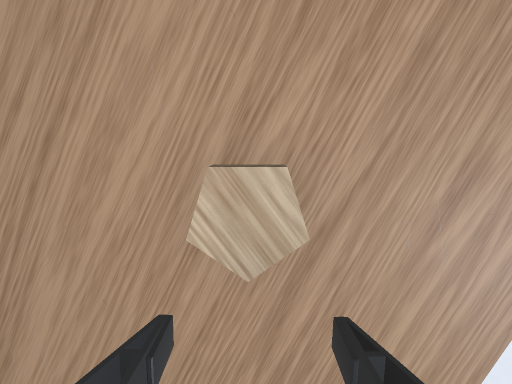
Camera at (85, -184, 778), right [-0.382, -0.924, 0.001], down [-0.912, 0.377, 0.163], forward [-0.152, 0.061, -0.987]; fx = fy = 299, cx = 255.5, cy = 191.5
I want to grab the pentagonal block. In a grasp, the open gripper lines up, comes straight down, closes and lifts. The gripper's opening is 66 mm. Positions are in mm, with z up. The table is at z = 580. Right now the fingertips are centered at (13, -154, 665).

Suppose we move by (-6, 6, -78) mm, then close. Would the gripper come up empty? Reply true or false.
true

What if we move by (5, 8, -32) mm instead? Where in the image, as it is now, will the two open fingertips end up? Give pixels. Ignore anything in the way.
(171, 290) and (298, 291)

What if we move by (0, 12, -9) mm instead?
(154, 326) and (301, 328)
